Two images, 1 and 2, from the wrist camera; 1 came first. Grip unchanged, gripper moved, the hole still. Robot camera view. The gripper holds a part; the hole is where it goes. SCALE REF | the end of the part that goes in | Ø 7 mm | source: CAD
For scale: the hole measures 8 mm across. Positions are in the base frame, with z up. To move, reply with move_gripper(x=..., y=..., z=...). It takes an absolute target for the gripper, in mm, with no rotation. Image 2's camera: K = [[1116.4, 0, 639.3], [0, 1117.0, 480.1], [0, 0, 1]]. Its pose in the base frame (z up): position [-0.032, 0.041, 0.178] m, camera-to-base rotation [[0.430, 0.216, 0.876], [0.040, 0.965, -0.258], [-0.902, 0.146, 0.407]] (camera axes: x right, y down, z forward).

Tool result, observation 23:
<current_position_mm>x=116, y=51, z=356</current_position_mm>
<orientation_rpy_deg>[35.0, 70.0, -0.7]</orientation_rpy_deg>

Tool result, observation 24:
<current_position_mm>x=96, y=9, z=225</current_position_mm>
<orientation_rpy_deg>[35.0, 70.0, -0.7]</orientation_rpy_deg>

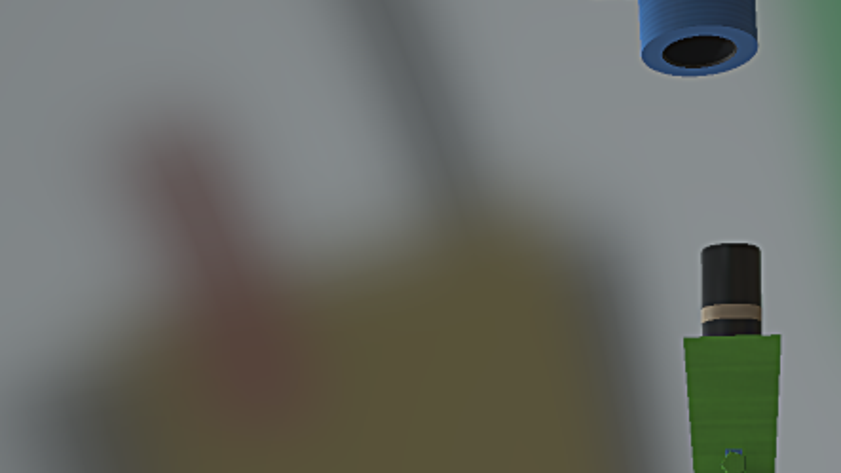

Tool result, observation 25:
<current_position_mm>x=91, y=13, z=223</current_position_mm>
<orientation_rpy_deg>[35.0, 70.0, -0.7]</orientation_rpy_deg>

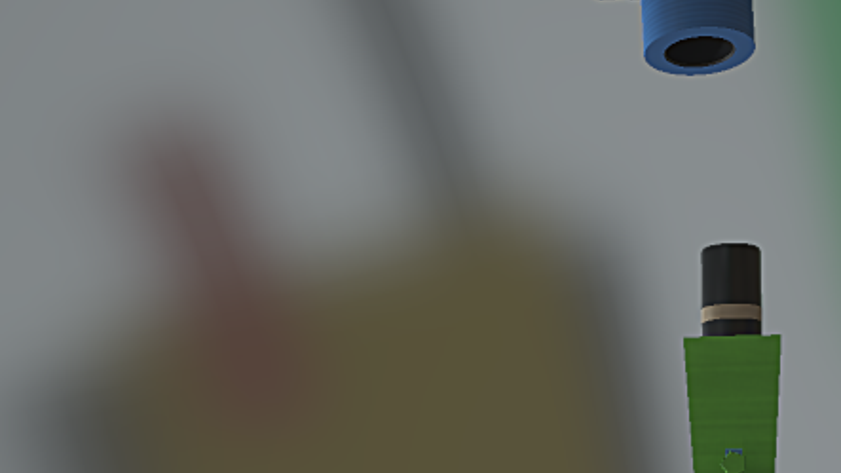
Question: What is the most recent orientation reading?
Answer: [35.0, 70.0, -0.7]
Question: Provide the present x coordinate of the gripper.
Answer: 91 mm
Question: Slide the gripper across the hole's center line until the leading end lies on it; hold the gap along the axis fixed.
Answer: move_gripper(x=91, y=13, z=225)
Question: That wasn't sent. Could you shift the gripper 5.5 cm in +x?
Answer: move_gripper(x=146, y=13, z=223)
